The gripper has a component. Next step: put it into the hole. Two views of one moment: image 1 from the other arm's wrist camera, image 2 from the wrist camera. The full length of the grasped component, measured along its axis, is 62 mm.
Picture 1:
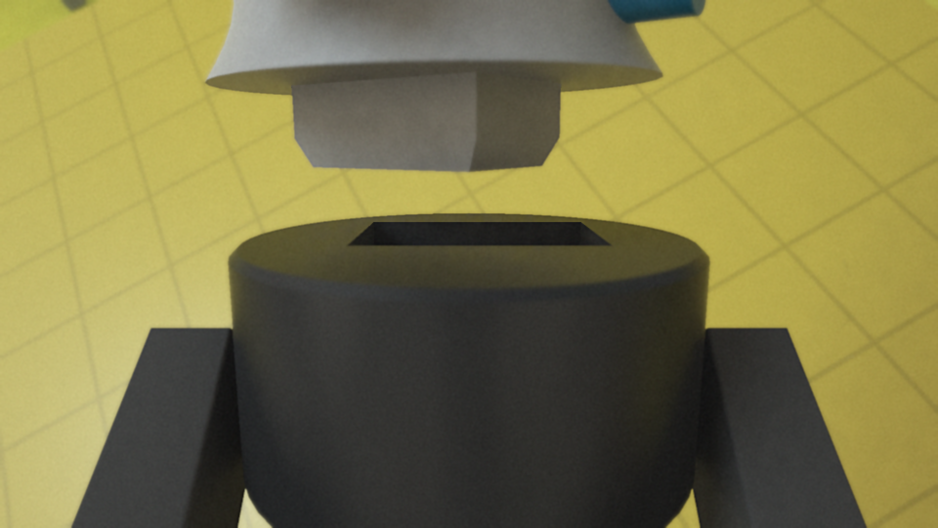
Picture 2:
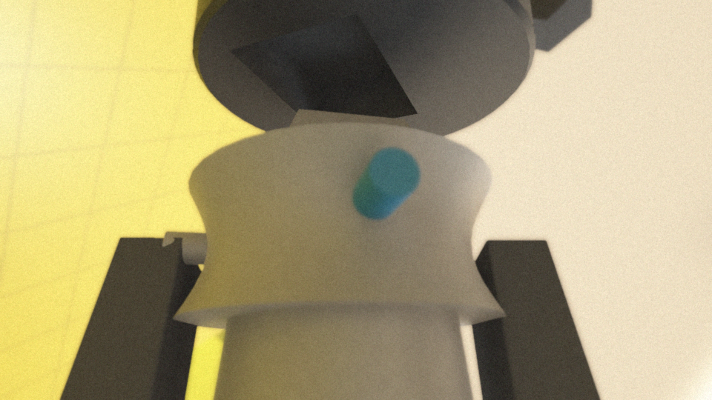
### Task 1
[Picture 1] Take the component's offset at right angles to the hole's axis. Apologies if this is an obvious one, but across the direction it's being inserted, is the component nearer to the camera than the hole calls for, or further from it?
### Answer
further

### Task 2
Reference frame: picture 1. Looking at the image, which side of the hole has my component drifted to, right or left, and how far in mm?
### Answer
Left, 6.5 mm

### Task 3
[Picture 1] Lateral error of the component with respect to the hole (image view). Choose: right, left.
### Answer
Left

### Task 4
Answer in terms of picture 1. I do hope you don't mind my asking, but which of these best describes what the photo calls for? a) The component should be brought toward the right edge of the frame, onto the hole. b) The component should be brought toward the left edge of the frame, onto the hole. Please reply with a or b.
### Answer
a
